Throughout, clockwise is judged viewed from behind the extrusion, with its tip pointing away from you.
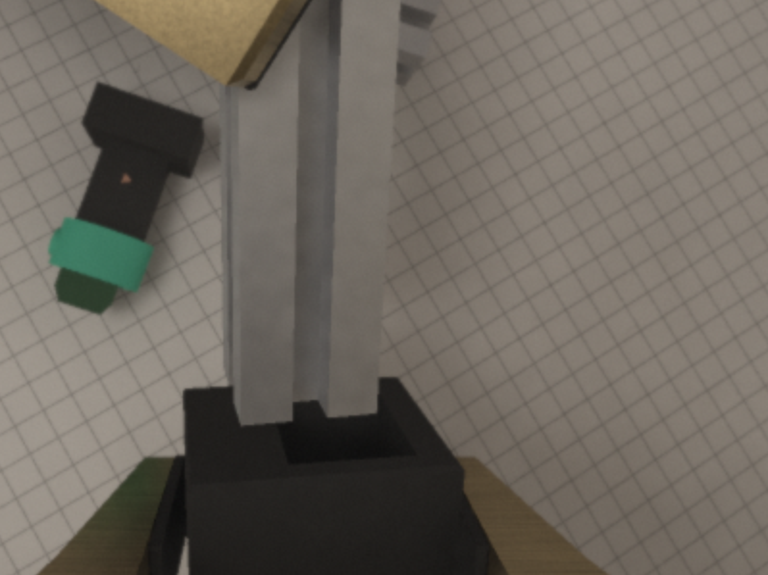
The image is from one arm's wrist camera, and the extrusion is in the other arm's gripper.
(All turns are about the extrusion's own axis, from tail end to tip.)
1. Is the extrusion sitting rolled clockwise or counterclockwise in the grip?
Counterclockwise
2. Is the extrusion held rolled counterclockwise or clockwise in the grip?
Counterclockwise
